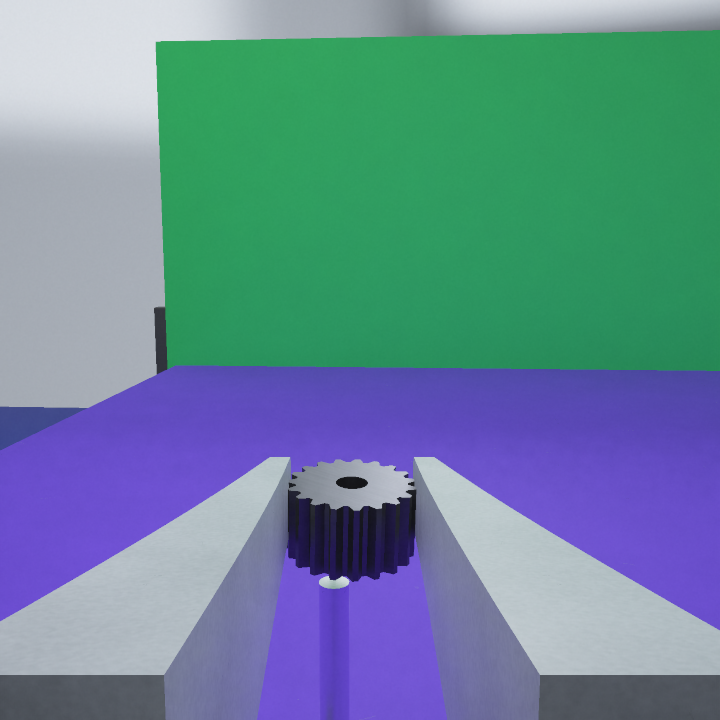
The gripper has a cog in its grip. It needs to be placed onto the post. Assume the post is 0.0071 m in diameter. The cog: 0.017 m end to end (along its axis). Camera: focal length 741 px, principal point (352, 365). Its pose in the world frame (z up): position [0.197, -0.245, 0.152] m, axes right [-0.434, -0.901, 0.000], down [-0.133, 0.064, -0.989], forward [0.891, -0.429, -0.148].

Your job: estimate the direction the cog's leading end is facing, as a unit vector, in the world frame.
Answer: [0.09, -0.02, -1.00]

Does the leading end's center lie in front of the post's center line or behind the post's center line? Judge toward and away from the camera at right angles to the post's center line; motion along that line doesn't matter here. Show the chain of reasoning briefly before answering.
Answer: Leading end at (350, 548), post at (334, 582)
Gap along the axis ≈ 7.2 mm
Pushed straight on, it lands at (350, 577)
Its miss has a component of 4.1 px away from the viewer
Scale that way ≈ 1.86 px/mm
Offset = 4.1 / 1.86 = 2.2 mm
=> Behind

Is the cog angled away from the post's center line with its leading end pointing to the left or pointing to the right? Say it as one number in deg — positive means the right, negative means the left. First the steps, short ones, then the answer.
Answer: Leading end at (350, 548)
10 mm back along its center line: (351, 509)
If it were straight, that would be at (350, 507)
The difference has a component of 0.9 px to the right
At about 4.33 px/mm, that's 0.9 / 4.33 = 0.2 mm
Its top leans asin(0.2 / 10) = 1° that way, so its leading end points to the left
=> -1

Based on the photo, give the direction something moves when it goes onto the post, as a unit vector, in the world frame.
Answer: [0.00, 0.00, -1.00]

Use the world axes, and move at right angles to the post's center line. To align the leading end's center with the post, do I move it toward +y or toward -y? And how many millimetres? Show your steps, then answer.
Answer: Move to the right ≈ -3.8 mm, along [-0.42, -0.91, 0.00]
Move away from the viewer ≈ -2.2 mm, along [0.91, -0.42, 0.00]
y: -3.8 × -0.91 + -2.2 × -0.42 = 4.4 mm
=> 4.4 mm +y

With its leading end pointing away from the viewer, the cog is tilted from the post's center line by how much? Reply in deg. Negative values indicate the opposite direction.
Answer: 5

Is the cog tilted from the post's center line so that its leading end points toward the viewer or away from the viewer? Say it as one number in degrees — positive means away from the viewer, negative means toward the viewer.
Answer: 5

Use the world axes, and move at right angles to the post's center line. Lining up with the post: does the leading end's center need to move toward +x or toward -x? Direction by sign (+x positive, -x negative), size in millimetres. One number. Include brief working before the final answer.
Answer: Move to the right ≈ -3.8 mm, along [-0.42, -0.91, 0.00]
Move away from the viewer ≈ -2.2 mm, along [0.91, -0.42, 0.00]
x: -3.8 × -0.42 + -2.2 × 0.91 = -0.4 mm
=> -0.4
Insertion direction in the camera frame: [0.00, 0.99, 0.15]
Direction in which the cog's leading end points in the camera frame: [-0.02, 0.97, 0.24]
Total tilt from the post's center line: 5°
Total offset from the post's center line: 4.4 mm
